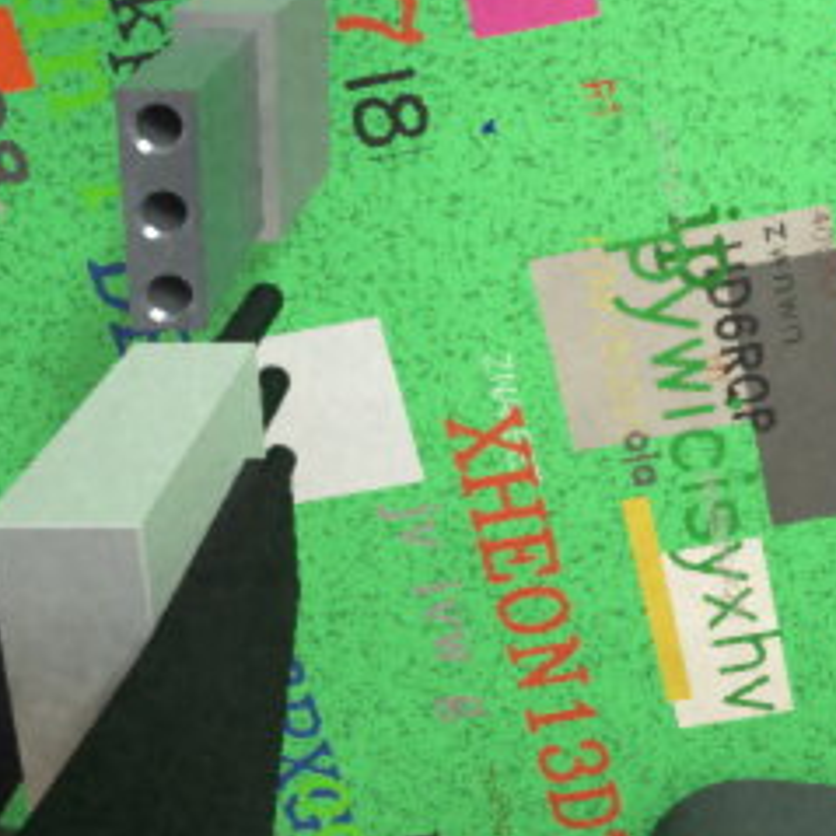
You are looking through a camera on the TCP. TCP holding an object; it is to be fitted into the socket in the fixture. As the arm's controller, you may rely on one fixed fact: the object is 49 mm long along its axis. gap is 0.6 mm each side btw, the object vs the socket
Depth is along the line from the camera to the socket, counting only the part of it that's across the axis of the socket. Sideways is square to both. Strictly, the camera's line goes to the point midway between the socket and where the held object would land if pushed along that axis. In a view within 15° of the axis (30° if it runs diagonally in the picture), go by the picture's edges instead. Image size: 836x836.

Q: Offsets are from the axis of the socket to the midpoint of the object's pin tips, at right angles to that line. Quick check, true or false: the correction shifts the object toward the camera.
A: True

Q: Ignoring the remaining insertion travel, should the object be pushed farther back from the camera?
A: No.

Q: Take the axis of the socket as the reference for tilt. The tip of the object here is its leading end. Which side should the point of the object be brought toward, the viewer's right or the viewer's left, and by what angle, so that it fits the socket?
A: The viewer's left, 5°

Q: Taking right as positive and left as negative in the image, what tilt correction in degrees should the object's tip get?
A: -5°

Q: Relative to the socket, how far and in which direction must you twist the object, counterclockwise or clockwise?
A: Twist it 3° clockwise.

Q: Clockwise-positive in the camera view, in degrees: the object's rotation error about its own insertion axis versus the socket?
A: -3°

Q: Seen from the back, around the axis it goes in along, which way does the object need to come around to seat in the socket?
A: Clockwise

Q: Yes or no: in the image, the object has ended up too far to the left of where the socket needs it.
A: No
